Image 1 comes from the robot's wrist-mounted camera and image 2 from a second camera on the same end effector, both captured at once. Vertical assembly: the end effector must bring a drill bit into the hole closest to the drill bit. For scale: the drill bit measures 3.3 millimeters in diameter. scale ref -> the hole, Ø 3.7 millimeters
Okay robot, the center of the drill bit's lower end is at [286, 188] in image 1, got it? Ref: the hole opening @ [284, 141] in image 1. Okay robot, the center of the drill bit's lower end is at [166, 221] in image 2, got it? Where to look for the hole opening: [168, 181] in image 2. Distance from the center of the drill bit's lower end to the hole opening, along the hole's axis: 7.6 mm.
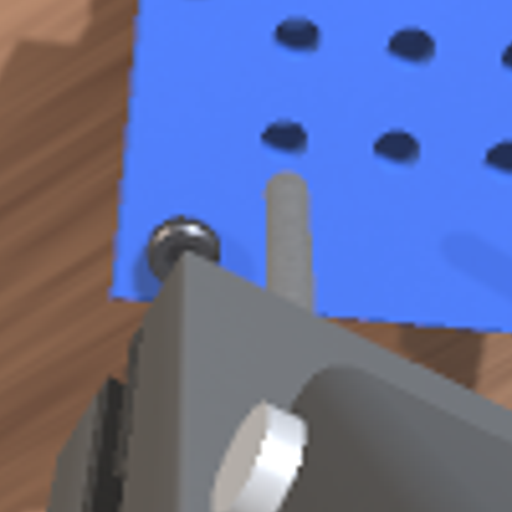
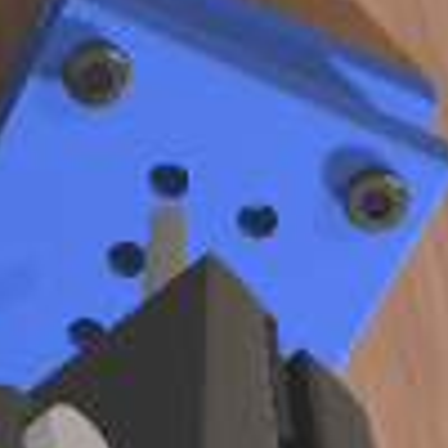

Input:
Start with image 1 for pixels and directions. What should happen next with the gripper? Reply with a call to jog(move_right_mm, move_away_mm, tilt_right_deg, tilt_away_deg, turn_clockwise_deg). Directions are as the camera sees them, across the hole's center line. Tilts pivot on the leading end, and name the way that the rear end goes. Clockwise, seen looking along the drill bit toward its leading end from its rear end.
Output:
jog(0.0, 0.0, 0, 0, 0)
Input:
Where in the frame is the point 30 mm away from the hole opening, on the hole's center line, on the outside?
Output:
[293, 355]
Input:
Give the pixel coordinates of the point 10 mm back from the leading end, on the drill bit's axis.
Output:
[289, 257]
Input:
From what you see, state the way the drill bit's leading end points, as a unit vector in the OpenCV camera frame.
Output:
[-0.01, -0.35, 0.94]
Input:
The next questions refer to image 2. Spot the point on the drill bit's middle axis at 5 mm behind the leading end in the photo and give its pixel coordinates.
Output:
[165, 249]
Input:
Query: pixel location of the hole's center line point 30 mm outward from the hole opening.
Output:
[160, 361]
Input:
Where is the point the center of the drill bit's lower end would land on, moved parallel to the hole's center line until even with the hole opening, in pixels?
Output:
[168, 181]
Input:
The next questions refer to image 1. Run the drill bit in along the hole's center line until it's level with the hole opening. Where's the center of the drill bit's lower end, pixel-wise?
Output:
[284, 141]
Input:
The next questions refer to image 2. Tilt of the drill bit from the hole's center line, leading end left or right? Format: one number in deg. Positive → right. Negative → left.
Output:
0
